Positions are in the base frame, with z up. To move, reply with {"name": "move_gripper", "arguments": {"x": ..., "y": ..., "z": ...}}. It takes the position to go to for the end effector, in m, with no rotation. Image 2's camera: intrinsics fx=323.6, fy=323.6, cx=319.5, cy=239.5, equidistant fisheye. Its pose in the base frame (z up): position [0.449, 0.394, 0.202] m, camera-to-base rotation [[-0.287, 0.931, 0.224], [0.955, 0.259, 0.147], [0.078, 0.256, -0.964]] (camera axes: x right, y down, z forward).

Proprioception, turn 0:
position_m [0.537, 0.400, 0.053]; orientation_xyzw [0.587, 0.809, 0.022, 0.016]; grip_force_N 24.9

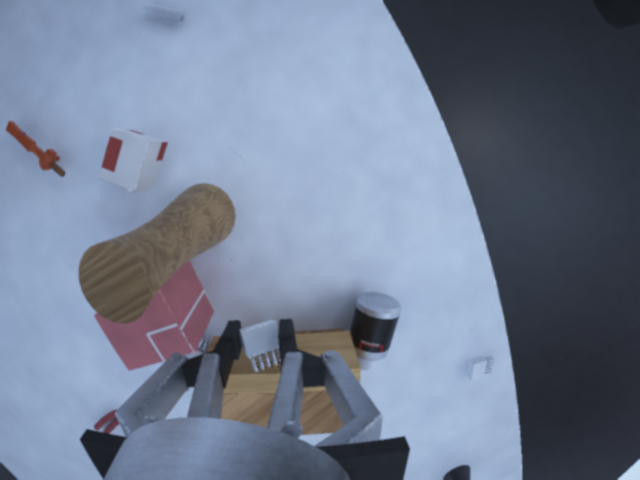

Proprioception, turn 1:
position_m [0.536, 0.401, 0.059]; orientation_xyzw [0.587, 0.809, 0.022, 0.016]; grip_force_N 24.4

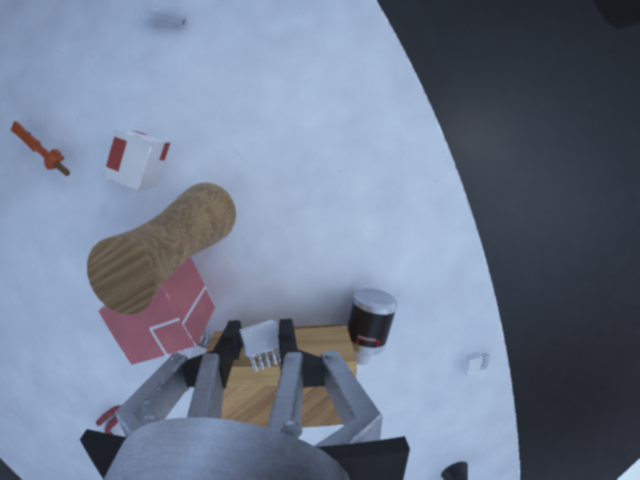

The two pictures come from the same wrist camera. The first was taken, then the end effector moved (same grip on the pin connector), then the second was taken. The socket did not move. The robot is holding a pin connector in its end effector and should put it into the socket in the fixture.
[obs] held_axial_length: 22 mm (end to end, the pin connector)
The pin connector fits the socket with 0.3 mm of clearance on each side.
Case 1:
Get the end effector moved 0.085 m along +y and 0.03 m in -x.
{"name": "move_gripper", "arguments": {"x": 0.506, "y": 0.486, "z": 0.059}}

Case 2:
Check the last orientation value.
[0.587, 0.809, 0.022, 0.016]
